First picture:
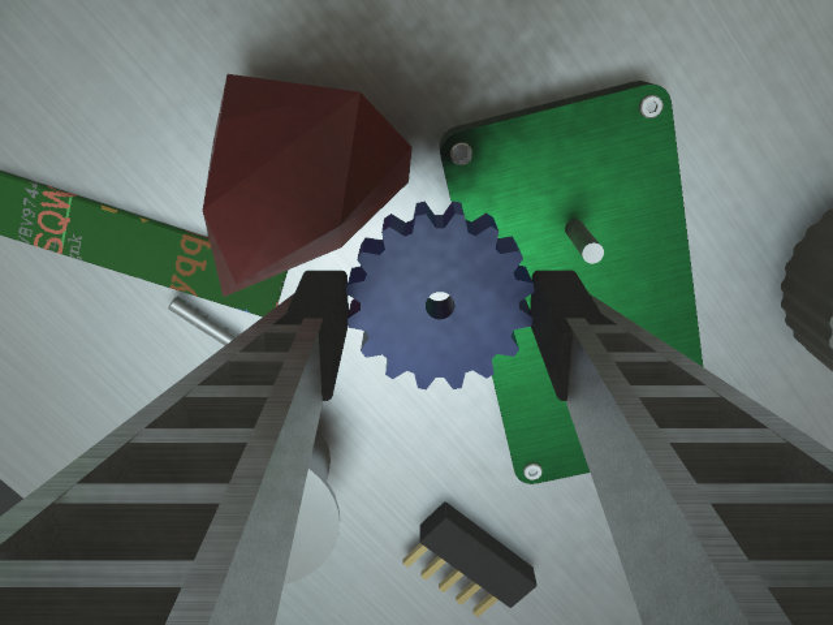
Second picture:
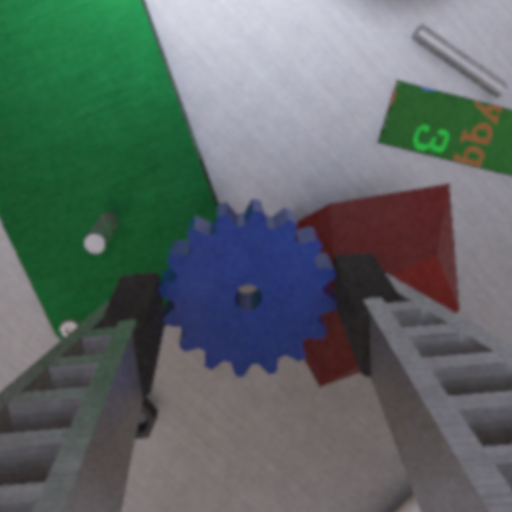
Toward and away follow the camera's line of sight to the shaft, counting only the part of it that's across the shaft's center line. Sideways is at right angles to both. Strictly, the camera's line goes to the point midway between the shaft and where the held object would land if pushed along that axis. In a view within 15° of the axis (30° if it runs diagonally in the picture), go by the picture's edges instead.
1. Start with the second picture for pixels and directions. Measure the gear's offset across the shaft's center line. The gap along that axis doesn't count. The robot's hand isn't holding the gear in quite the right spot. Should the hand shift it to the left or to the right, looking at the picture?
It should shift it to the left.

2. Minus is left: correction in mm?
-36.4 mm

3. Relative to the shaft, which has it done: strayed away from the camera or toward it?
toward

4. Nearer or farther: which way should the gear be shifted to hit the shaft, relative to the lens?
Farther
